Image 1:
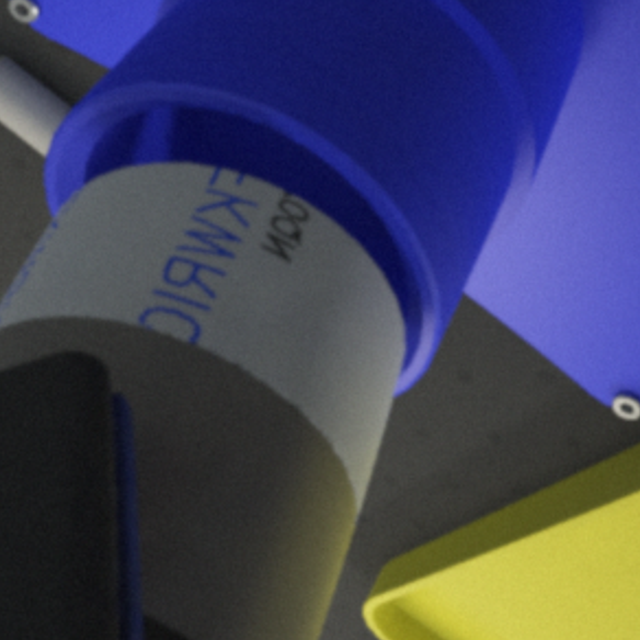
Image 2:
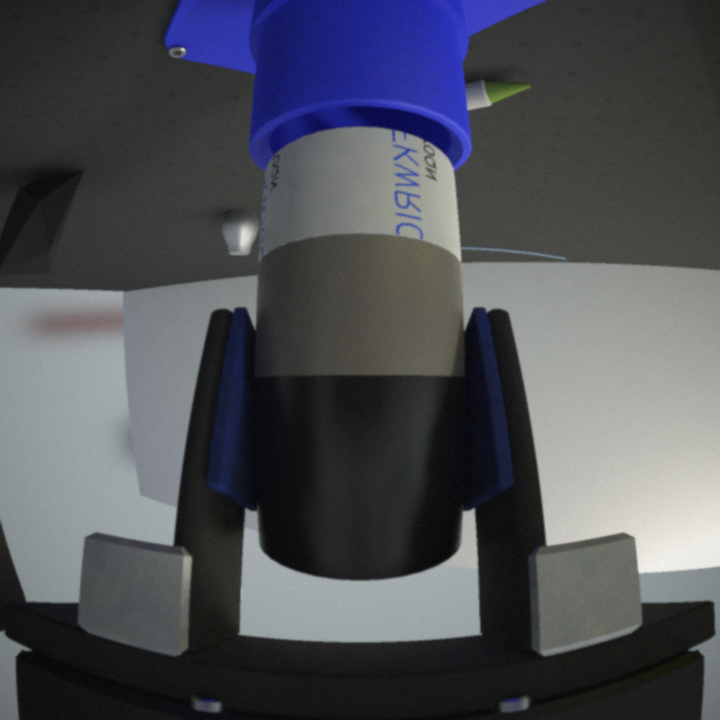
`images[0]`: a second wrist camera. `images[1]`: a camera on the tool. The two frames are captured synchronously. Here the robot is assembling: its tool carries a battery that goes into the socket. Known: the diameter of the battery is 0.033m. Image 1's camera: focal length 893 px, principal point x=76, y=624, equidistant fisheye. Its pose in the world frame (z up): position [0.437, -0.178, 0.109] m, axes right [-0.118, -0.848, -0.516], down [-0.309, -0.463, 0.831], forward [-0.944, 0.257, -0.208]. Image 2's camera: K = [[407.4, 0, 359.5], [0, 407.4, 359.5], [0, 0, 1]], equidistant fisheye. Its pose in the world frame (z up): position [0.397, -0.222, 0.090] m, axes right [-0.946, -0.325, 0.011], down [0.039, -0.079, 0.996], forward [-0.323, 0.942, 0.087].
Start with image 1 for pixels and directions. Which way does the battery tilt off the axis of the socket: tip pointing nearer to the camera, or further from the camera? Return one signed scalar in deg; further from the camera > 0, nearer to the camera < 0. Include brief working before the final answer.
If it were straight, the battery would be seen about 56° from end-on
It's seen about 50° from end-on
Its tail end leans 56 - 50 = 6° nearer to the camera, so its tip points further from the camera
=> 6
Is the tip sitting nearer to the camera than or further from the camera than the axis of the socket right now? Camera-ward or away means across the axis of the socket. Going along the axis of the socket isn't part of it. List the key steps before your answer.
Image 1: tip at x=220, y=309, socket at x=229, y=266
Image 2: tip at x=359, y=179, socket at x=360, y=156
Let g be the gap along the axis, d the offset away from image 1's camera, and s the offset to the right in image 1
s ≈ 1.5 mm
In image 1 it looks 3.6 mm out along the axis: 0.8 g + 0.6 d - 0.01 s = 3.6
In image 2 it looks -0.2 mm across the axis (right is positive): 0.78 d + 0.62 s = -0.2
Solving: g = 5.6 mm, d = -1.4 mm
=> nearer
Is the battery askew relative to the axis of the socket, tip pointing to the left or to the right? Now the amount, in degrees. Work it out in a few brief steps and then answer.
Tip at x=220, y=309
10 mm back along its center line: x=182, y=394
If it were straight, that would be at x=166, y=392
The difference has a component of 14.5 px to the right
At about 12.14 px/mm, that's 14.5 / 12.14 = 1.2 mm
Its tail end leans asin(1.2 / 10) = 7° that way, so its tip points to the left
=> left, 7 degrees
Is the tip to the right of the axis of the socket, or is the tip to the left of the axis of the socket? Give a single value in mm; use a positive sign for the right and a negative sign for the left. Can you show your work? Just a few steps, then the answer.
Tip at x=220, y=309, socket at x=229, y=266
Gap along the axis ≈ 5.6 mm
Pushed straight in, it lands at x=247, y=268
Its miss has a component of 16.2 px to the right
Scale that way ≈ 10.99 px/mm
Offset = 16.2 / 10.99 = 1.5 mm
=> 1.5
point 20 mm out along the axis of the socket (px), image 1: x=121, y=428
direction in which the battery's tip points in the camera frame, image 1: [0.39, -0.87, 0.30]
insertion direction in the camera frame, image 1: [0.52, -0.83, 0.21]
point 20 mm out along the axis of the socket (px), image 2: x=361, y=260
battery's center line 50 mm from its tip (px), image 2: x=360, y=474
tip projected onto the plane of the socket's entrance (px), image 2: x=359, y=151
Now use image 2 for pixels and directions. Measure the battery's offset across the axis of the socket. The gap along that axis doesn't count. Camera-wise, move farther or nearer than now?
Farther
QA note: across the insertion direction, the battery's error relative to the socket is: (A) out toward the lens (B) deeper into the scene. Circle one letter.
A
